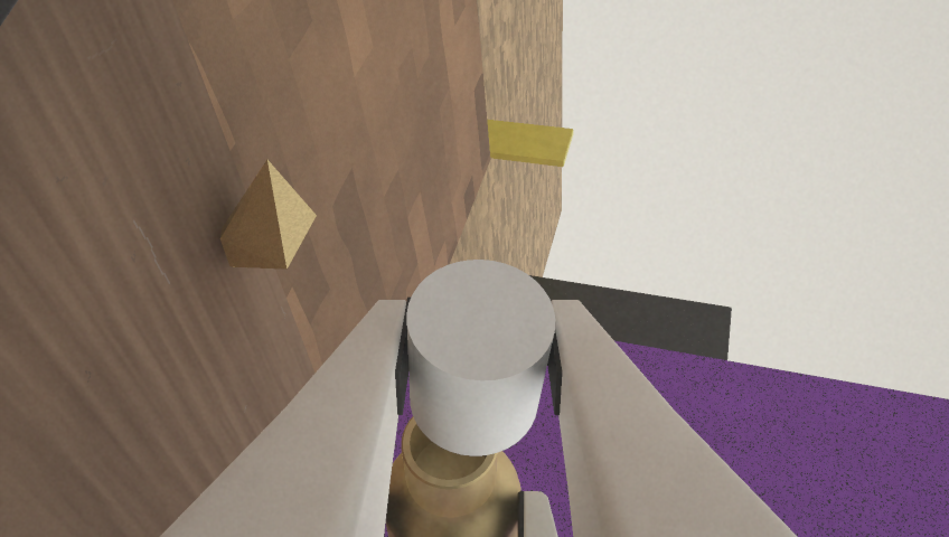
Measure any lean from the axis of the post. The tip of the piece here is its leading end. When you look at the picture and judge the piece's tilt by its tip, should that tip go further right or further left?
The tip should go further right.

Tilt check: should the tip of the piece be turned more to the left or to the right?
right

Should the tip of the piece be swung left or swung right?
It should be swung right.

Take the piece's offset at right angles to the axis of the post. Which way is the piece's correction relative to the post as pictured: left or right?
Left

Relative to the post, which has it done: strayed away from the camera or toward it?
away

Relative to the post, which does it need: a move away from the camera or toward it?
toward

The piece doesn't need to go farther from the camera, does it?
No, it doesn't.
